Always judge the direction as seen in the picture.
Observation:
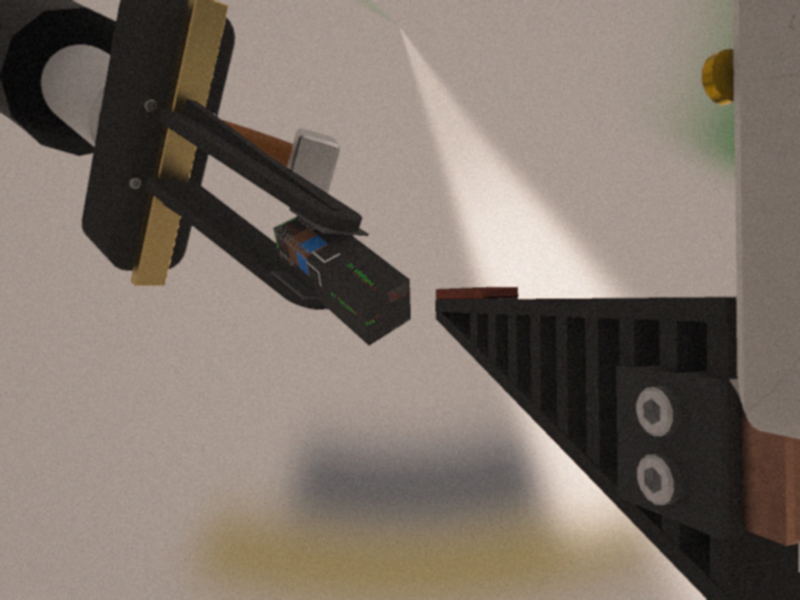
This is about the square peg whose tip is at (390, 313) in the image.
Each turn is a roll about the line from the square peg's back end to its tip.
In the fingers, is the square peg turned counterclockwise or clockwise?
counterclockwise
